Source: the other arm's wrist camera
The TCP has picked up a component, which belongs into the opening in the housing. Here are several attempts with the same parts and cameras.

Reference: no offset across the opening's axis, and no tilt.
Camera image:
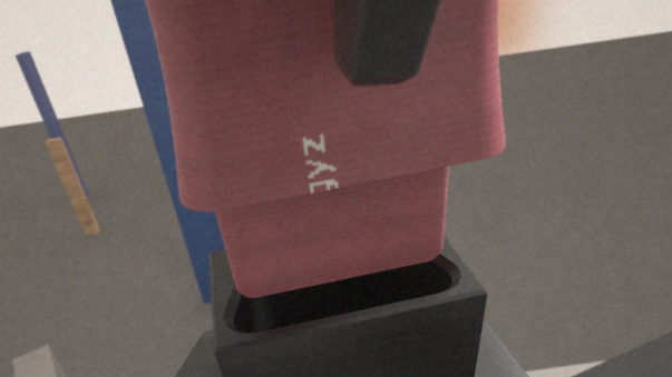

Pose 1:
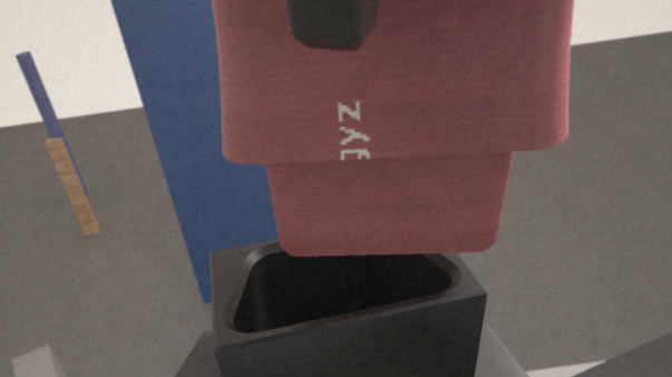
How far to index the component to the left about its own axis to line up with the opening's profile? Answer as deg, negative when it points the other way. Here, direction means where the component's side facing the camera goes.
-16.5
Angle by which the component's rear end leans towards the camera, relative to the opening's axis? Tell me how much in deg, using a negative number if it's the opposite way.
2.0
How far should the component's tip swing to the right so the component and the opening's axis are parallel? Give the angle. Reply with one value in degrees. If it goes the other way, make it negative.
0.4
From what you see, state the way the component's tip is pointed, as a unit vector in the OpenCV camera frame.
[0.10, 0.75, 0.65]
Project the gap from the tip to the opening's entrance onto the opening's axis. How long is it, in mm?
5 mm

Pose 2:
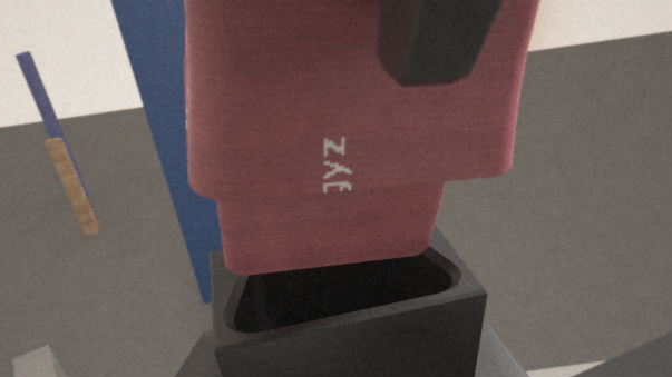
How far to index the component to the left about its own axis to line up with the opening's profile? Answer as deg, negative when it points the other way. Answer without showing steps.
0.0
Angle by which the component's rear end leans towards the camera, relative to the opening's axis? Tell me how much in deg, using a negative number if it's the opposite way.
6.3
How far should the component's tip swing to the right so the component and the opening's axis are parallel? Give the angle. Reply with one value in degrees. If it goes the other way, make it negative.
7.8
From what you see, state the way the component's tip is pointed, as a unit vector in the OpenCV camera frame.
[-0.03, 0.71, 0.71]
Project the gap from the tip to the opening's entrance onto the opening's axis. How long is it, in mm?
4 mm
